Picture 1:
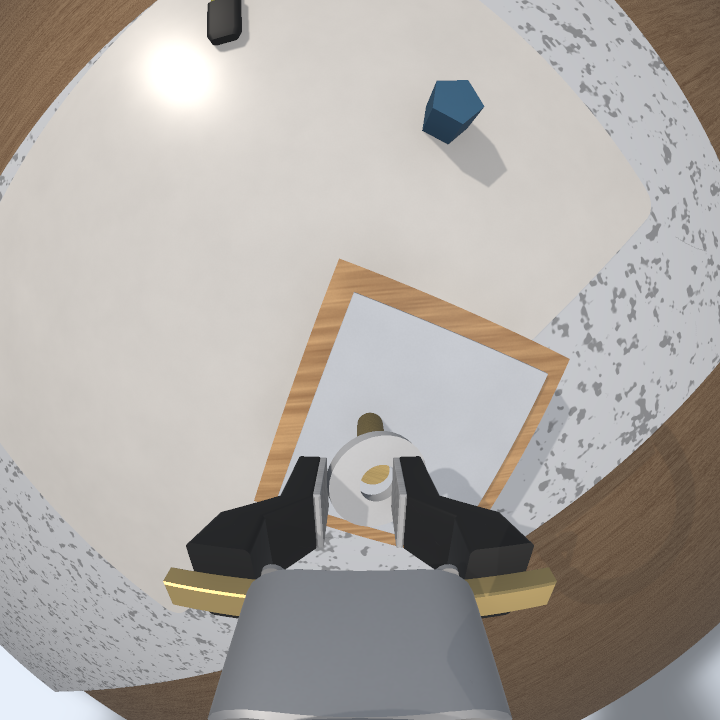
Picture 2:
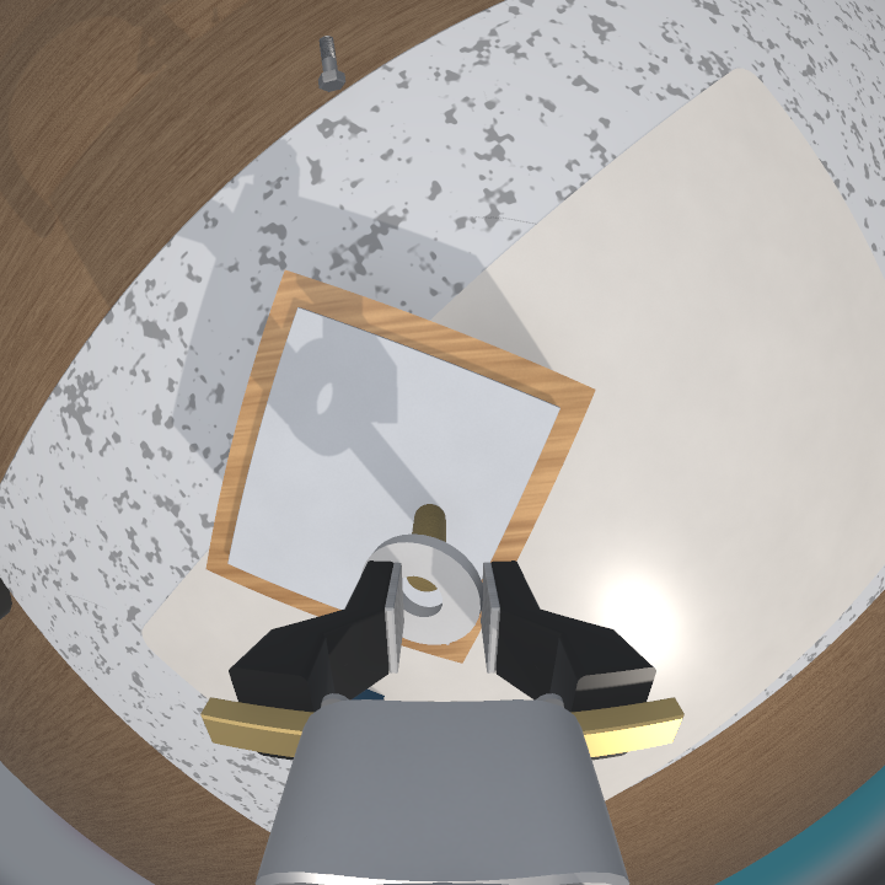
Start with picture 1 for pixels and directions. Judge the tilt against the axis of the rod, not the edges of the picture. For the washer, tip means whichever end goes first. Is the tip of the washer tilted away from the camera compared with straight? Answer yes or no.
yes

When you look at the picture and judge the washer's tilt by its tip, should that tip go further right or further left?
The tip should go further right.

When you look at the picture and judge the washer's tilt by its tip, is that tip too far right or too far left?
The tip is too far left.

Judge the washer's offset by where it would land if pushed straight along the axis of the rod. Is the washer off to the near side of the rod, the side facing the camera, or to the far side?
near

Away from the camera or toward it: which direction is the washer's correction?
Away from the camera.
